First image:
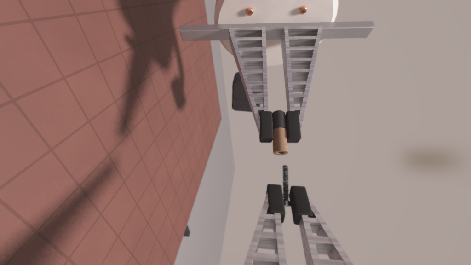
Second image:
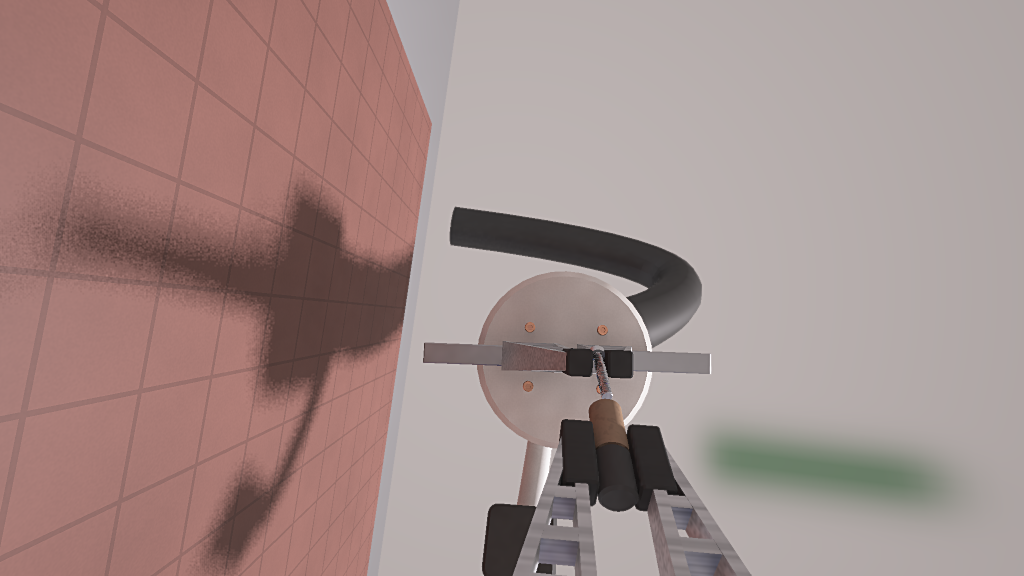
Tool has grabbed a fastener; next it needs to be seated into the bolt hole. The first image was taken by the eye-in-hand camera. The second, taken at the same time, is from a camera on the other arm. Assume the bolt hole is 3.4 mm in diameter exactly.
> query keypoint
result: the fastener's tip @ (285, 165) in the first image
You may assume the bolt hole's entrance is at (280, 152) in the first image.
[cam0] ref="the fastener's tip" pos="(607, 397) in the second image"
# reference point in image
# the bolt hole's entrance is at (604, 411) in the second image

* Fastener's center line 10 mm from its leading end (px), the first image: (285, 185)
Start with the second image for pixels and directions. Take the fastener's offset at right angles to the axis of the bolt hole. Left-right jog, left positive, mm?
1.1 mm
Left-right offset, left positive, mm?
-1.1 mm
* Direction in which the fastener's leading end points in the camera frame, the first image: [0.08, -0.92, 0.38]
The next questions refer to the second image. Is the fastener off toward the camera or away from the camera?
away from the camera
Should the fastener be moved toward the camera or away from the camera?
toward the camera
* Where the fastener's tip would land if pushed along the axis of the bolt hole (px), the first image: (284, 151)
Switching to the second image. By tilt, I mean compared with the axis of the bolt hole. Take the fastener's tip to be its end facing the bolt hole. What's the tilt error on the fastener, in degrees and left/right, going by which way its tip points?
3° right
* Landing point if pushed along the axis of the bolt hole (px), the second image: (610, 418)
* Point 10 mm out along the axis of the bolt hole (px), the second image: (600, 383)
